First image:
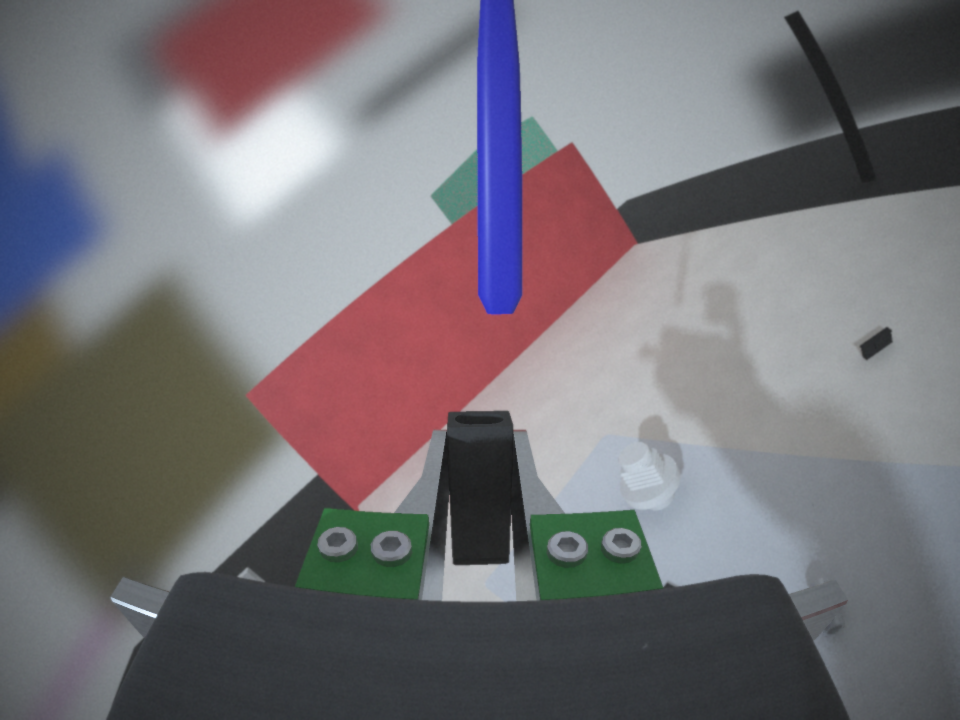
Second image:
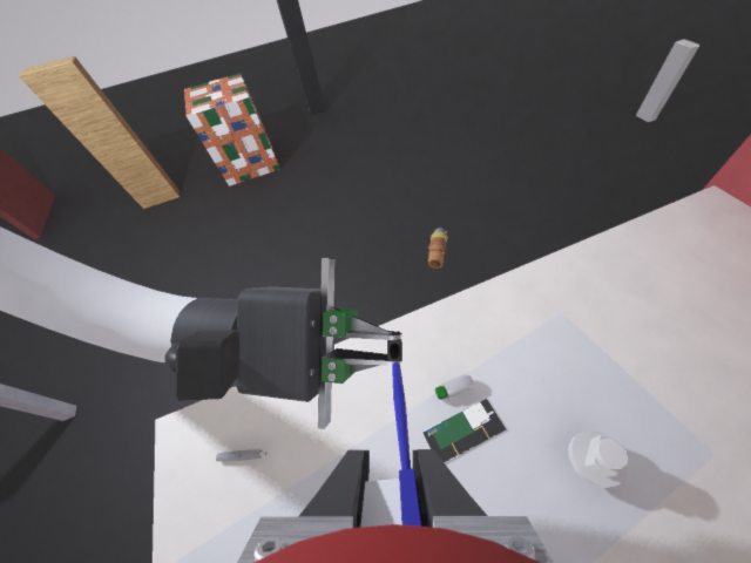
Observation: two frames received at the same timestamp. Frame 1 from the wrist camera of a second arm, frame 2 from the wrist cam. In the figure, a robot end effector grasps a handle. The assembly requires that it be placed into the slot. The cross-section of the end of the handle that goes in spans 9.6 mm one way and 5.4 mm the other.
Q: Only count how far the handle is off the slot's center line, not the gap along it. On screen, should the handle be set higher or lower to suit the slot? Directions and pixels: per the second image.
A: higher
